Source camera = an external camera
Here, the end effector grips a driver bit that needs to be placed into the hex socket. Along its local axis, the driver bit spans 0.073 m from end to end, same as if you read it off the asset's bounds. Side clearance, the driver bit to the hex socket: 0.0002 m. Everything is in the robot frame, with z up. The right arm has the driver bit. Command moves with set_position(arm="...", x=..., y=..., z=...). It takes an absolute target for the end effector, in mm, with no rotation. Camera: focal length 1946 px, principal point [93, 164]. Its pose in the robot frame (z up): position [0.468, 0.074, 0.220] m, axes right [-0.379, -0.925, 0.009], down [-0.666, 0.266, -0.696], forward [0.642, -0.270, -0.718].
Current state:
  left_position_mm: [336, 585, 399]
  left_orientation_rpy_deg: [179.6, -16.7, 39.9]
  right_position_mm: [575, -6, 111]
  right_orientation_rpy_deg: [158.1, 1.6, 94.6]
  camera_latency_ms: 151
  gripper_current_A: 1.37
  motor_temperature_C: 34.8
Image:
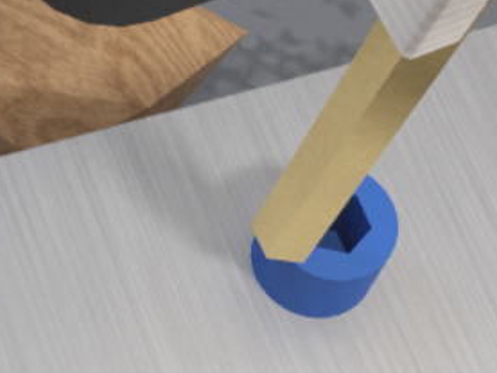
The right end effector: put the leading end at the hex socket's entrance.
set_position(arm="right", x=575, y=-12, z=111)

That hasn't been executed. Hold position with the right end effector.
set_position(arm="right", x=575, y=-6, z=111)
